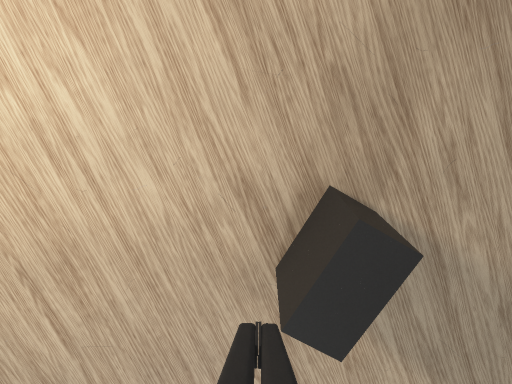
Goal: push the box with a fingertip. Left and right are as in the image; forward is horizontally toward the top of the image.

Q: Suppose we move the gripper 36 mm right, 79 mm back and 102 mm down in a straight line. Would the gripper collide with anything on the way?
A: Yes
